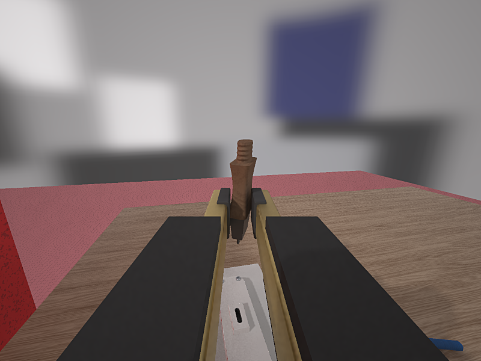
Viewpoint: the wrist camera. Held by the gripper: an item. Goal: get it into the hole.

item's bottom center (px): (239, 239)
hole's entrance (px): (238, 315)
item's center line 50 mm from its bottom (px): (243, 168)
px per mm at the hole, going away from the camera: 1.2
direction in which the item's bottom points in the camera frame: [-0.05, 0.94, 0.33]
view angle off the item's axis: 55°

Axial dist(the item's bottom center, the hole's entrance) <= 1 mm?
no
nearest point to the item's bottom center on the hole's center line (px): (238, 238)
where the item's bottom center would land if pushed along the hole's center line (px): (239, 316)
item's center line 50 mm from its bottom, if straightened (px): (239, 167)

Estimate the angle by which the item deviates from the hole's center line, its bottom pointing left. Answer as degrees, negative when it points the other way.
3

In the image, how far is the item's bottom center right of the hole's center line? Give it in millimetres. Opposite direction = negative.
0.8

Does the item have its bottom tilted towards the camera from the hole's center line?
no

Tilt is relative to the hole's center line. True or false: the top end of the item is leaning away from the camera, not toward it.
False

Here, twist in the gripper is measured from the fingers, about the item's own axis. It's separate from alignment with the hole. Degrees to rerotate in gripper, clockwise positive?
-15°

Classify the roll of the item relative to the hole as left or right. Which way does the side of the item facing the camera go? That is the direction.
left

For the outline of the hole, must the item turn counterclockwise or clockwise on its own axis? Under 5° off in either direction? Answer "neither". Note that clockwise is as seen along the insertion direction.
counterclockwise

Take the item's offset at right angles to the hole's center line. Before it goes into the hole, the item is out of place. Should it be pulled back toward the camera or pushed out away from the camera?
Pushed out

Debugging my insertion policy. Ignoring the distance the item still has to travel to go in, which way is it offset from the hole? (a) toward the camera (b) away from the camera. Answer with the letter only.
a
